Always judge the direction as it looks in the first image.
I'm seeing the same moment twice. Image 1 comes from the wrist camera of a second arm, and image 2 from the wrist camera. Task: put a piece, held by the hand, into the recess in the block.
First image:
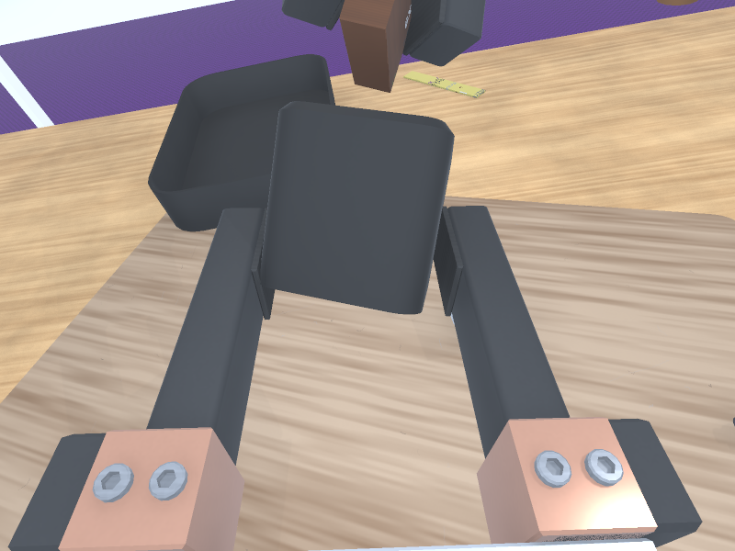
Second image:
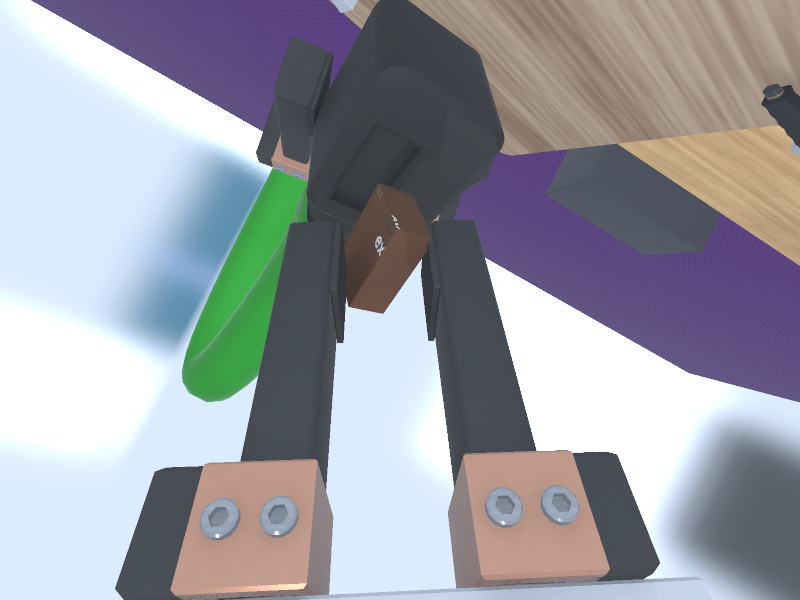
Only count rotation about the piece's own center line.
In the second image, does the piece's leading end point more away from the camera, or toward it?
Away
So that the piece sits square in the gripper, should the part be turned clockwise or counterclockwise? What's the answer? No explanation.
Clockwise
